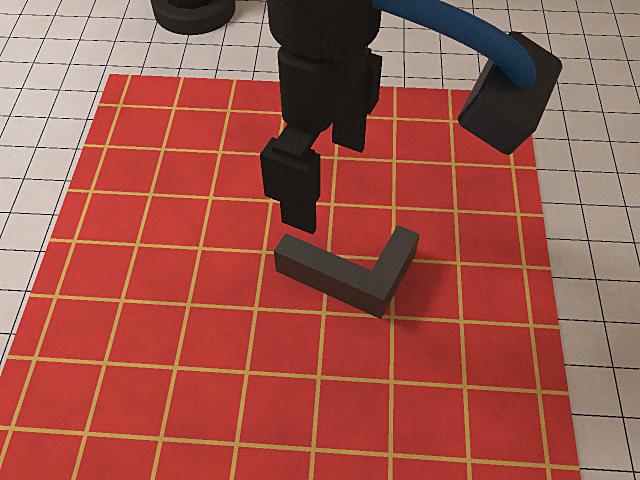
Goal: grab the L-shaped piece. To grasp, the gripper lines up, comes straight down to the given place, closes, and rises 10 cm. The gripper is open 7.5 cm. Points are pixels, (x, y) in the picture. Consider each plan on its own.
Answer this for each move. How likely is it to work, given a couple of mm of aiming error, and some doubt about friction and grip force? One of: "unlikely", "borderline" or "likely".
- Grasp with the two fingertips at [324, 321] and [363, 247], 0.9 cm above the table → likely
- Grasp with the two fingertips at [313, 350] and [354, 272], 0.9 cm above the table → likely
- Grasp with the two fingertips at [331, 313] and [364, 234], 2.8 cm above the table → borderline
